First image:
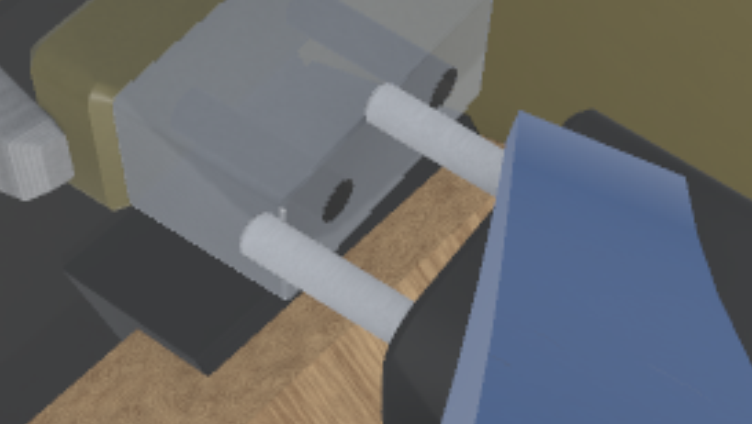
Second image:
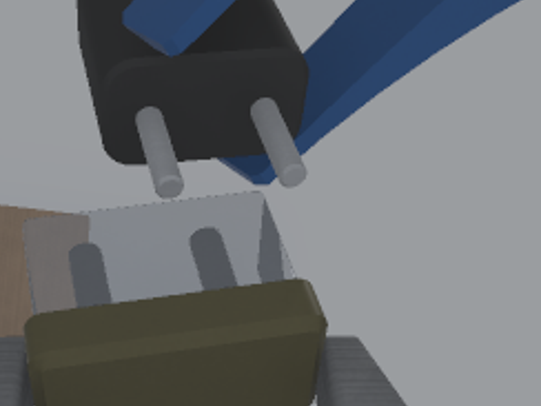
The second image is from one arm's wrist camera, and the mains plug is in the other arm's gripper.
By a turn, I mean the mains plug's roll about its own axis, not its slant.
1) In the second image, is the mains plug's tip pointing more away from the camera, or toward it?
Toward

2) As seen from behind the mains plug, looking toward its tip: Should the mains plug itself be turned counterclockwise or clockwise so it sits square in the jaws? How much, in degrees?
Clockwise, 32°

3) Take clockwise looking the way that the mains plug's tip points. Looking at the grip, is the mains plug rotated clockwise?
No

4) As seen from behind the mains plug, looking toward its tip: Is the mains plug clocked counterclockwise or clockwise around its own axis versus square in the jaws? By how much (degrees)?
Counterclockwise, 32°

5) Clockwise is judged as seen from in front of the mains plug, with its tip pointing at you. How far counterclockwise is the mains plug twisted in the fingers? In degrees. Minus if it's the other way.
-32
